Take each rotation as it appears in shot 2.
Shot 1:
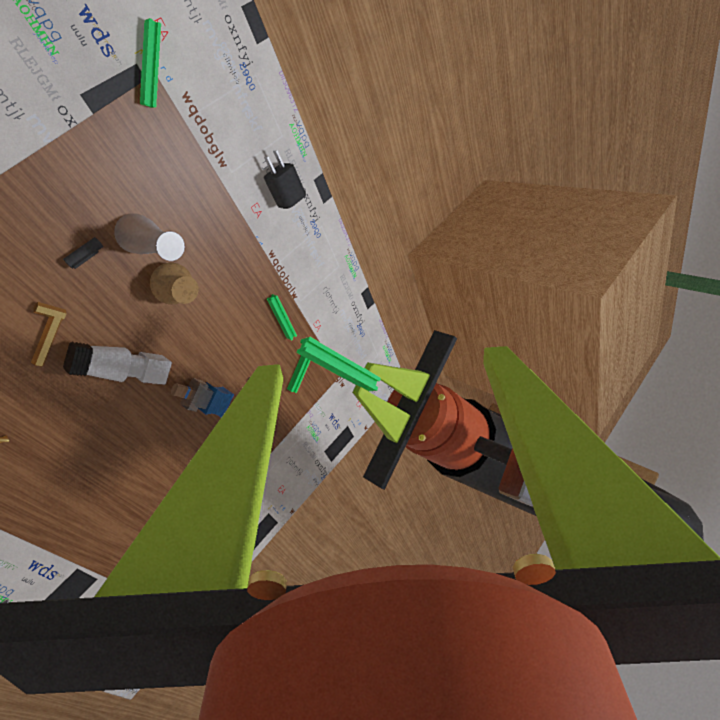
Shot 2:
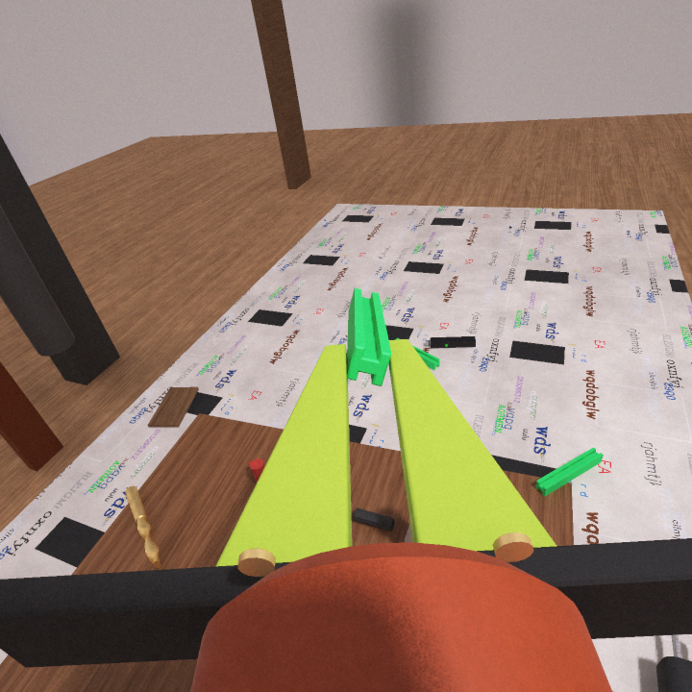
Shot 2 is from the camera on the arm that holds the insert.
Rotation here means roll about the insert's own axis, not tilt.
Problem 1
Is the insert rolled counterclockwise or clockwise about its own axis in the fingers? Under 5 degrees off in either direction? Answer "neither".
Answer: Clockwise
